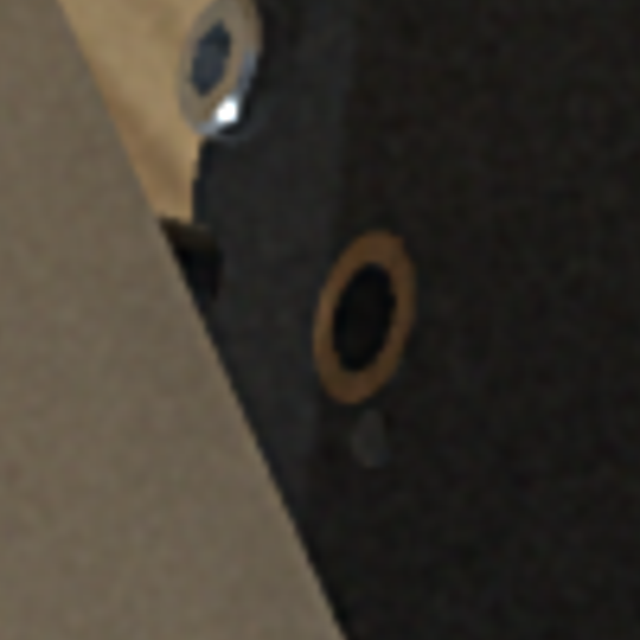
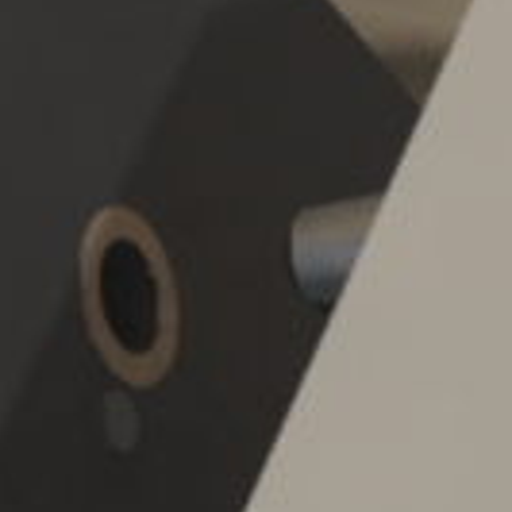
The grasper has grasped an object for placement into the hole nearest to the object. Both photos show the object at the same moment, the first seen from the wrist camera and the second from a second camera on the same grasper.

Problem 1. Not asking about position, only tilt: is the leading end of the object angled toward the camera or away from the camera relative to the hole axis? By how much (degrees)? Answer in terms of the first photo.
0 deg
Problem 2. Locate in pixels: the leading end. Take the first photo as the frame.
(205, 276)
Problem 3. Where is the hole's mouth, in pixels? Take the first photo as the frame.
(363, 317)
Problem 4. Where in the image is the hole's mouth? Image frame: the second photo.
(129, 296)
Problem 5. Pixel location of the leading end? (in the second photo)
(303, 262)
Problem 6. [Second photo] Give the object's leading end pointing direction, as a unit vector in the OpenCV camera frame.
[-0.94, 0.17, 0.29]
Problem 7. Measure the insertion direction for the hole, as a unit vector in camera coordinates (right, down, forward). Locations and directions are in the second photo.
[-0.94, 0.17, 0.29]
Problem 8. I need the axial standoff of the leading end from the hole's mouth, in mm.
7 mm
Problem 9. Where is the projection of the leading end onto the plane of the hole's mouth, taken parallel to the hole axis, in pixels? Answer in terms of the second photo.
(130, 295)
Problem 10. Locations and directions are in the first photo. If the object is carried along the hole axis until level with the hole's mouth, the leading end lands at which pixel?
(364, 314)
